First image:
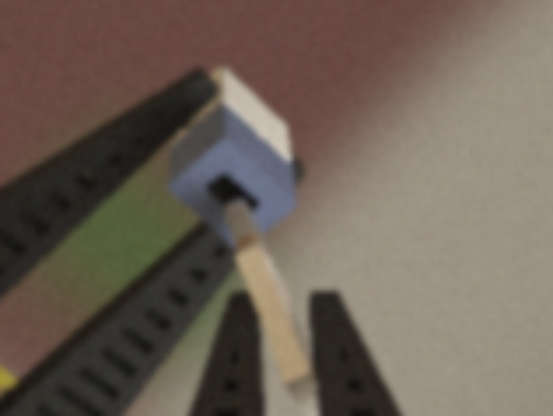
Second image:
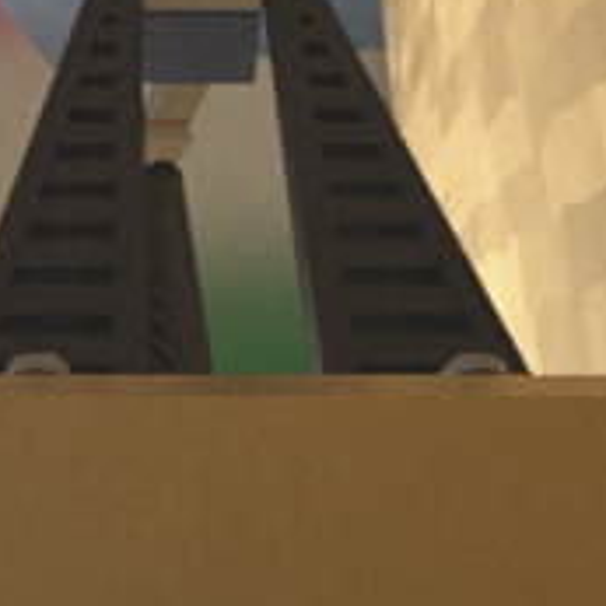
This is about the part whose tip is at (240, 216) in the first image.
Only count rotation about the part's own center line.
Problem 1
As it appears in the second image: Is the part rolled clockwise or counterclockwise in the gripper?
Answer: Clockwise
